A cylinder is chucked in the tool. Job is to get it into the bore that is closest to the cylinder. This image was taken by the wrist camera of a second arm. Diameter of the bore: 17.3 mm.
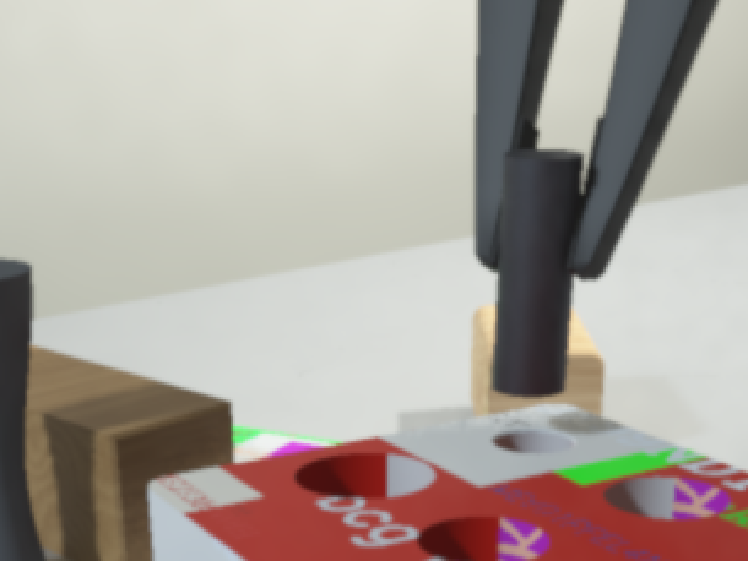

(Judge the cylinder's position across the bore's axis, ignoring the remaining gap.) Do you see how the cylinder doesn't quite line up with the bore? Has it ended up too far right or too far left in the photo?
It's ended up too far left.
